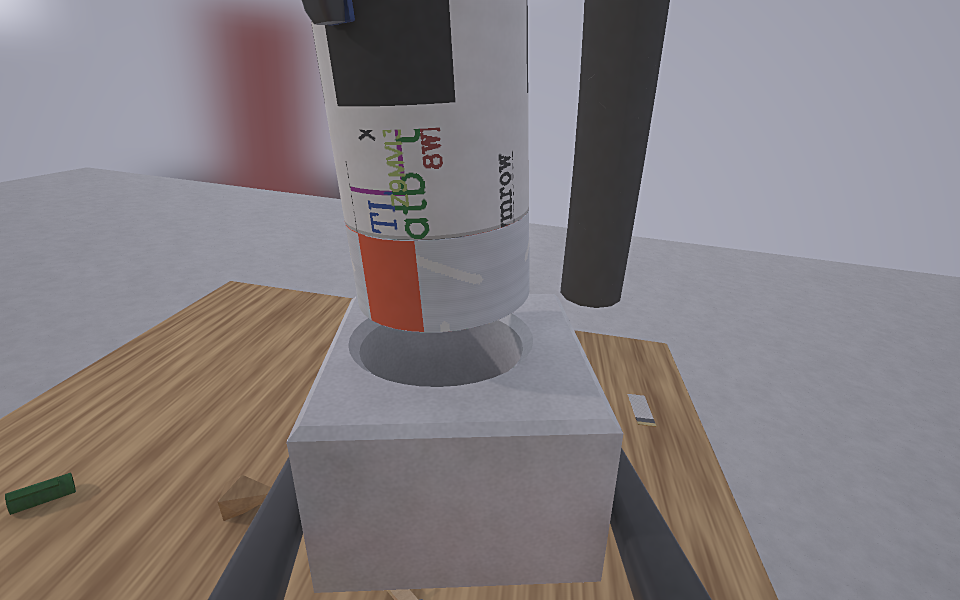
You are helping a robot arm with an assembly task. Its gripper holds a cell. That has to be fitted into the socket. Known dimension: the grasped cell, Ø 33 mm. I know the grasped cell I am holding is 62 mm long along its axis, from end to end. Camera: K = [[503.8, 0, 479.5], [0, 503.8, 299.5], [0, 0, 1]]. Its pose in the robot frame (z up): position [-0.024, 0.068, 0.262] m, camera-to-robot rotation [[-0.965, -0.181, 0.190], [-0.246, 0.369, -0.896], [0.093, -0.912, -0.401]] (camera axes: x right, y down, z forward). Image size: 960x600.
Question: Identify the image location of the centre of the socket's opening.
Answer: (441, 335)
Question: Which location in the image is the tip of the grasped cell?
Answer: (444, 292)
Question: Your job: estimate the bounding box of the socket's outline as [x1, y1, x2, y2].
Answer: [358, 303, 523, 380]
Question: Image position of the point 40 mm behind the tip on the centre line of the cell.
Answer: (425, 67)
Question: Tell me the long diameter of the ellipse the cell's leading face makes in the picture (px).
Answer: 171 px
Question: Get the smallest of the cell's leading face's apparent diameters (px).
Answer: 71 px
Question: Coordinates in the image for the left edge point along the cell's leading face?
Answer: (359, 299)
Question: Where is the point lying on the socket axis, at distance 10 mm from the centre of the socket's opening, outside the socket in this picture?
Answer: (440, 291)
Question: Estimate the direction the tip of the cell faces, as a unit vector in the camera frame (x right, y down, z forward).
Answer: [0.05, 0.90, 0.43]
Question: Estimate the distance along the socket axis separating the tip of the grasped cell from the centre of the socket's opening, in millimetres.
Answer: 10.8 mm
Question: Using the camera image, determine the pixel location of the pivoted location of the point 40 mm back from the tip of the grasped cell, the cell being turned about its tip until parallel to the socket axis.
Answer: (439, 66)
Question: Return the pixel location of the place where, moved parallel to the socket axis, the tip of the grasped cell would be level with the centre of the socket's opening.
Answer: (445, 341)
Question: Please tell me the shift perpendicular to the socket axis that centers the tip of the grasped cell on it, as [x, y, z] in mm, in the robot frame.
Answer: [1.5, -2.2, -0.1]
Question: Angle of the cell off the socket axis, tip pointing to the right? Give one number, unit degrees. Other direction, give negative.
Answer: 3
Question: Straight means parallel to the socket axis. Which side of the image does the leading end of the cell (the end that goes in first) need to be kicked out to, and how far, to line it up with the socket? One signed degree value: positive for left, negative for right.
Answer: 3°
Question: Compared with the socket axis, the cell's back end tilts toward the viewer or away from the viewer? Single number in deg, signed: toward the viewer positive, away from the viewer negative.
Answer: 1
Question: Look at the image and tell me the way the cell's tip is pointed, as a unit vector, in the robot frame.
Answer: [-0.13, -0.06, -0.99]
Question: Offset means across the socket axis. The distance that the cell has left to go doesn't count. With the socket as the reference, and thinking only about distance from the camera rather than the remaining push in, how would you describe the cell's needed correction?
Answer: Further from the camera
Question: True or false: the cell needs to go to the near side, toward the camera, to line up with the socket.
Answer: False
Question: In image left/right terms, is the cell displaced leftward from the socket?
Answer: No
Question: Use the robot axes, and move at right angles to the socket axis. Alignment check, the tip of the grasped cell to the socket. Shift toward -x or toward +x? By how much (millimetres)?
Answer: +x, 1.5 mm
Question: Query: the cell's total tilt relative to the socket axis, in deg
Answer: 4°
